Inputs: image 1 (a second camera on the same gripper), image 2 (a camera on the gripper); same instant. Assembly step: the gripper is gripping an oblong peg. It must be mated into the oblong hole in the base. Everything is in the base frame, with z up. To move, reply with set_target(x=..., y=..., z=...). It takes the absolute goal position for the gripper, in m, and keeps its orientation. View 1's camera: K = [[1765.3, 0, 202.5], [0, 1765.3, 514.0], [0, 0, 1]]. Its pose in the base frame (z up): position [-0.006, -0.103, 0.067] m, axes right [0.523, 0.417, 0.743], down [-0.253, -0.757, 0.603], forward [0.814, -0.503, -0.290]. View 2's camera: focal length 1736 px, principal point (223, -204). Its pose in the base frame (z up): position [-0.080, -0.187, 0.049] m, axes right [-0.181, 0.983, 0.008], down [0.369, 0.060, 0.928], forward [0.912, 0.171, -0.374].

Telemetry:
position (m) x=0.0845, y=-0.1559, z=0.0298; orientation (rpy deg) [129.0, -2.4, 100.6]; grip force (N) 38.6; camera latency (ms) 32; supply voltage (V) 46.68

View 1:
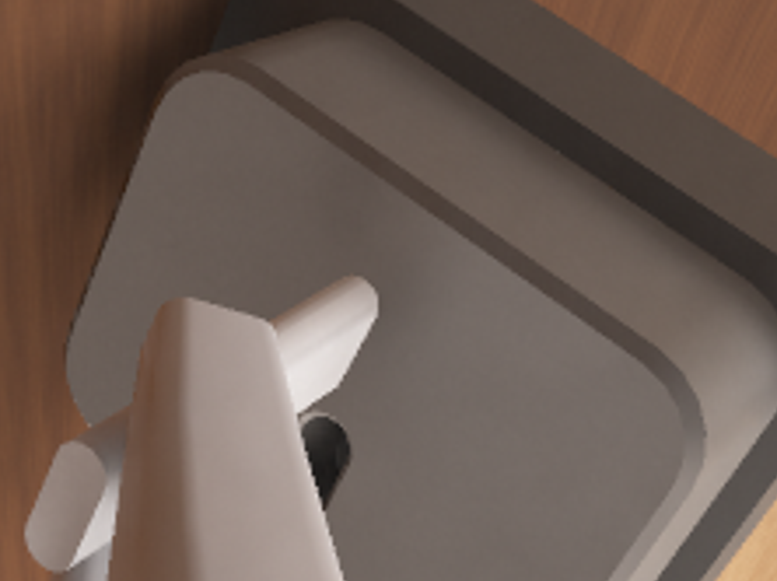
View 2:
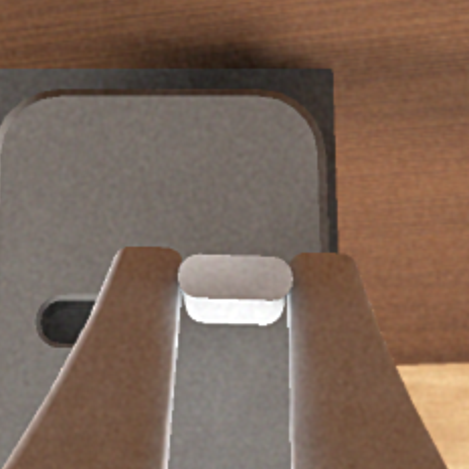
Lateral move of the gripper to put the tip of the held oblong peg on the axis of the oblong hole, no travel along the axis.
set_target(x=0.0866, y=-0.1707, z=0.0310)
